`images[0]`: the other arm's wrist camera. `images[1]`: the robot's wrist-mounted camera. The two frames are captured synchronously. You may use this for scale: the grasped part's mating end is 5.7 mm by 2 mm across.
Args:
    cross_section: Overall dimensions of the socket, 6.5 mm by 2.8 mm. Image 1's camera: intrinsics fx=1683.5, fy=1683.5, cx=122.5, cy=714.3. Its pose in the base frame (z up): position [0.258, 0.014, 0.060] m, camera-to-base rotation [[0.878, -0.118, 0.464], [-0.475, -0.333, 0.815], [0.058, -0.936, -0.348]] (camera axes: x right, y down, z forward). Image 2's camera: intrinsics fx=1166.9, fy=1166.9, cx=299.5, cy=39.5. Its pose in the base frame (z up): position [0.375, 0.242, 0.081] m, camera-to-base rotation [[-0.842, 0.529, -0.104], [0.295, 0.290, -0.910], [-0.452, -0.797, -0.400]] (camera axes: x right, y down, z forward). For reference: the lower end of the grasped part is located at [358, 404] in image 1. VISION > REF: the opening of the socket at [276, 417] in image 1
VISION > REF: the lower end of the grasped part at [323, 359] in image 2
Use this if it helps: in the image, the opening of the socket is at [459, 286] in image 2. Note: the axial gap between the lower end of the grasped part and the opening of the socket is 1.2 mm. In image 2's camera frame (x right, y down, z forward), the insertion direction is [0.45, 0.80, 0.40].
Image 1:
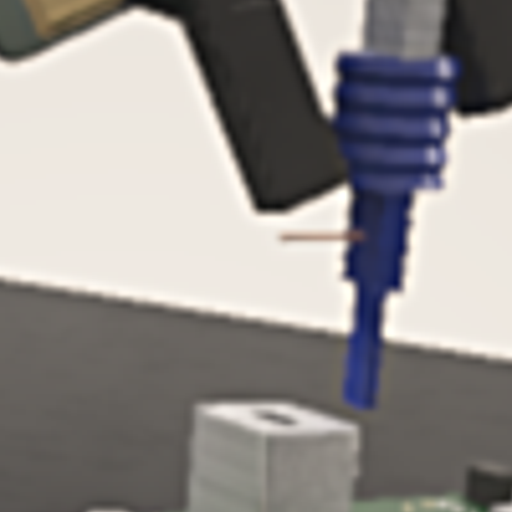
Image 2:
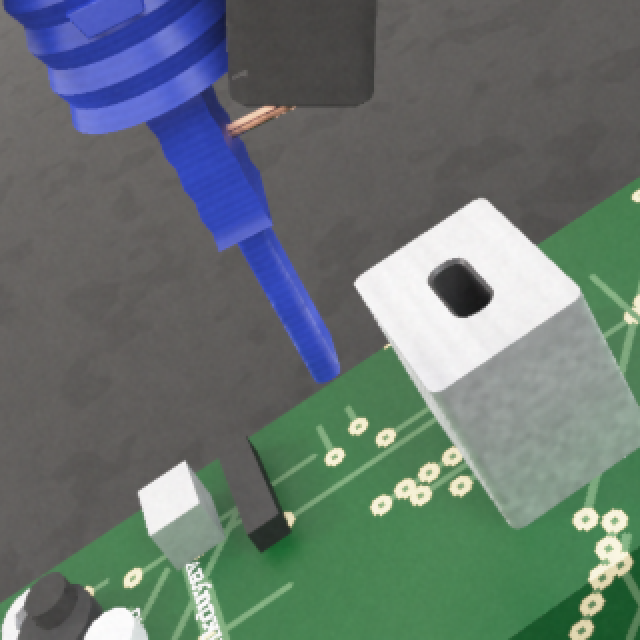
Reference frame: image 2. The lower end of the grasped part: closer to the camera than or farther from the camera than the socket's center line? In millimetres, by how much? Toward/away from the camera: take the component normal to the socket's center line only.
closer, 0.4 mm
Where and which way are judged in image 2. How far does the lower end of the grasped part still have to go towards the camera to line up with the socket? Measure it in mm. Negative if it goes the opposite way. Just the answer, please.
-0.4
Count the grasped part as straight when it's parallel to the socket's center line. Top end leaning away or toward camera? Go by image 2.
away
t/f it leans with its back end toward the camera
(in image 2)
false
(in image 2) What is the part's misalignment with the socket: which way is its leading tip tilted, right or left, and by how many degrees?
Left, 3 degrees
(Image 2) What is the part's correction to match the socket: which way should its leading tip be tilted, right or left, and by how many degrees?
Right, 3 degrees
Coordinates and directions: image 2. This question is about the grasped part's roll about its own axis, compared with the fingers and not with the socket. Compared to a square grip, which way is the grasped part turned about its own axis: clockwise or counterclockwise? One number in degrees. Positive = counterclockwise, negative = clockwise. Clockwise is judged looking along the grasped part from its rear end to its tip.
9
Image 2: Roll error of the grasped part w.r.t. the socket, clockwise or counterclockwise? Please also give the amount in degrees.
clockwise, 8°
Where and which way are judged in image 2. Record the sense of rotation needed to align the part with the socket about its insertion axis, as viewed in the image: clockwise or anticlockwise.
anticlockwise
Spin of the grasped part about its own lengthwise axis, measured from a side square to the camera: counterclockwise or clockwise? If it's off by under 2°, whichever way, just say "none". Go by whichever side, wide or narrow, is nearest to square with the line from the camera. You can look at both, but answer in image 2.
clockwise
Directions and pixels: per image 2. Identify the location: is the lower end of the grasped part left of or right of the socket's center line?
left
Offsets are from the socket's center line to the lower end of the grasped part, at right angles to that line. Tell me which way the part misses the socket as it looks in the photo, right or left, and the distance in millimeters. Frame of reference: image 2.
Left, 11.2 millimeters
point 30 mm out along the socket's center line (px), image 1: [301, 138]
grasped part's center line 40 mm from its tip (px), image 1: [399, 33]
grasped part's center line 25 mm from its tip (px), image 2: [162, 70]
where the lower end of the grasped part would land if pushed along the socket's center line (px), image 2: [331, 370]
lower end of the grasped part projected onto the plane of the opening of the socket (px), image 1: [357, 414]
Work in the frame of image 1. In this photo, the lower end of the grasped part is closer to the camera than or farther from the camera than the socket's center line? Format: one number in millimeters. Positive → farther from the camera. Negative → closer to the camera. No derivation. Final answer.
6.4
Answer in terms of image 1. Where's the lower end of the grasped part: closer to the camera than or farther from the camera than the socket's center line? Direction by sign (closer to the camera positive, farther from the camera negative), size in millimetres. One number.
-6.4
